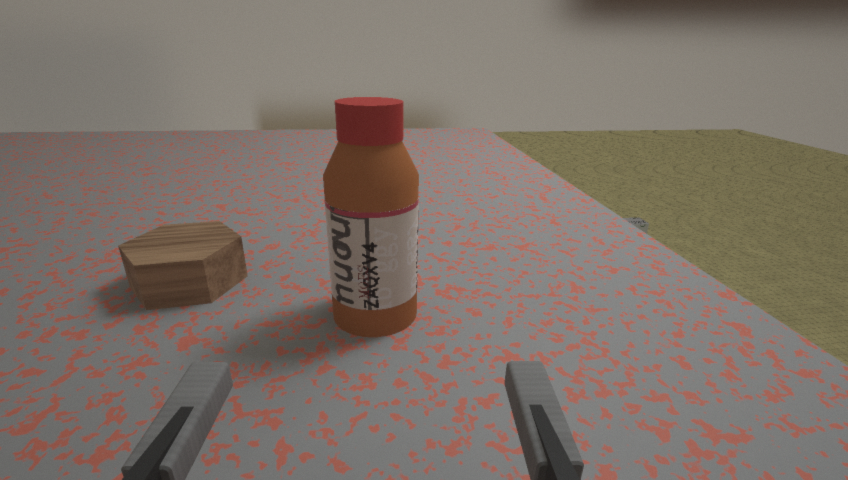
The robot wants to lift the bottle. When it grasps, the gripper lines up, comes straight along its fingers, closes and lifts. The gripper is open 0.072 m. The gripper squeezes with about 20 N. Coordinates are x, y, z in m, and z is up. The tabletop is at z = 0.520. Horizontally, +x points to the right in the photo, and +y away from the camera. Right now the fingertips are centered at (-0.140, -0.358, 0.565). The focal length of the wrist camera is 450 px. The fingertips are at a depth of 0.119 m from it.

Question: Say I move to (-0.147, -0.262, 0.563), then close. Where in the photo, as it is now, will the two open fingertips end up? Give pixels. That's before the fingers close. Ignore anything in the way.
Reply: (298, 235) and (455, 236)

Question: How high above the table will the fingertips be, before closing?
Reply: 0.043 m

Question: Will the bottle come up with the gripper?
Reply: Yes

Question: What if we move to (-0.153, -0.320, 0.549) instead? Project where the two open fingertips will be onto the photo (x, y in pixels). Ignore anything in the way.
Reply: (243, 336) and (448, 336)

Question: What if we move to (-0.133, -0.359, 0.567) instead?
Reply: (255, 373) and (532, 372)
